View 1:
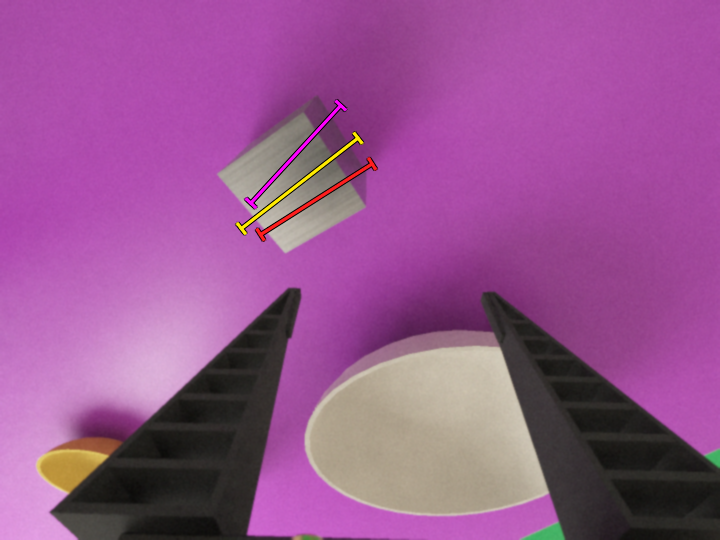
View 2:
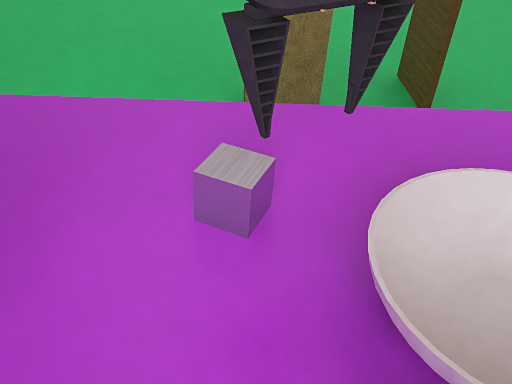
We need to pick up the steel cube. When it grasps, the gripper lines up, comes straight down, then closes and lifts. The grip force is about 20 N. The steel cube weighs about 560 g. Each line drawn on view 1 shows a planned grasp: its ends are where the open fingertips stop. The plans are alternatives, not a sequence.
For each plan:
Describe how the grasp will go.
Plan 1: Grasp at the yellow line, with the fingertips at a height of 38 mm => It's held firmly, and lifts cleanly.
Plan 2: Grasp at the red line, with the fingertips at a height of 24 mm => It's held firmly, and lifts cleanly.
